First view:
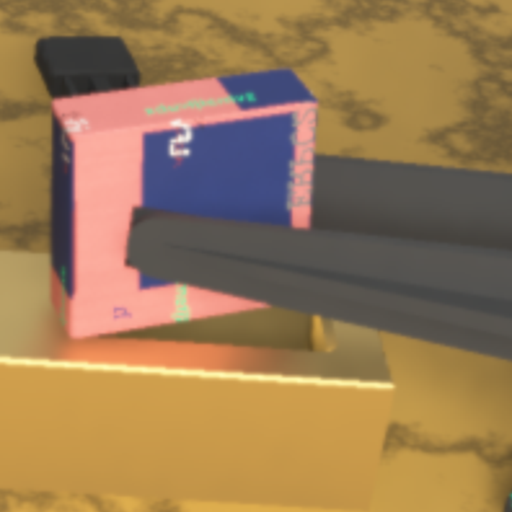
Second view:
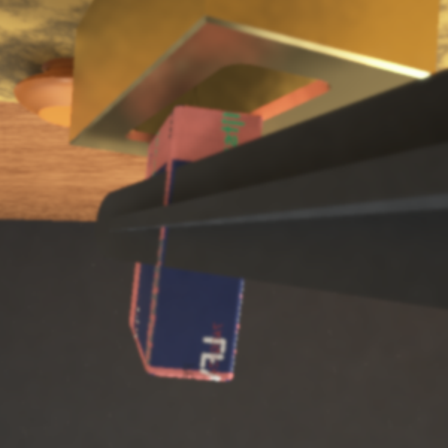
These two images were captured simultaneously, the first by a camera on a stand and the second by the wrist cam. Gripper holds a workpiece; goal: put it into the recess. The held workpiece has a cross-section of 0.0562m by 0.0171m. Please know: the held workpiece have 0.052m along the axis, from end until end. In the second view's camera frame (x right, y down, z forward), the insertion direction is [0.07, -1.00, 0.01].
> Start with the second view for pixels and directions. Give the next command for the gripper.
Tilt the workpiece's tail end 2.8 deg to the right and 4.9 deg toward the viewer, pivoting on its leading end. Turn it 14.8 deg clockwise, as seen from its tail end. Shift the workpiece 3 mm to the right and 4 mm toward the viewer. Then push it straight in.
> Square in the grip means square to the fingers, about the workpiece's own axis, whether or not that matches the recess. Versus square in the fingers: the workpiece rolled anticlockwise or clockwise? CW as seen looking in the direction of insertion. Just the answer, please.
anticlockwise
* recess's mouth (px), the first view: (199, 315)
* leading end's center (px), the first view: (178, 300)
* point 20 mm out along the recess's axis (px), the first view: (210, 240)
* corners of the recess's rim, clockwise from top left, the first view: (71, 283), (319, 300), (330, 347), (74, 330)
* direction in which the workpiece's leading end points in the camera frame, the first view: [0.00, 0.89, 0.46]
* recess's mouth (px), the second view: (209, 116)
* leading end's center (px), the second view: (194, 133)
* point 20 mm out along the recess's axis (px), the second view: (204, 203)
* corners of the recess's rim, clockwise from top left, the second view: (130, 137), (236, 66), (325, 86), (192, 147)
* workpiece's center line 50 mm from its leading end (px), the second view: (171, 340)
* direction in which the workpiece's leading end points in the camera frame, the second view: [0.11, -0.99, -0.08]
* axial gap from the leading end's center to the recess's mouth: 3 mm
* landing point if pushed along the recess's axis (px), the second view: (195, 121)
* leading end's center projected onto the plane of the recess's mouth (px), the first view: (176, 310)
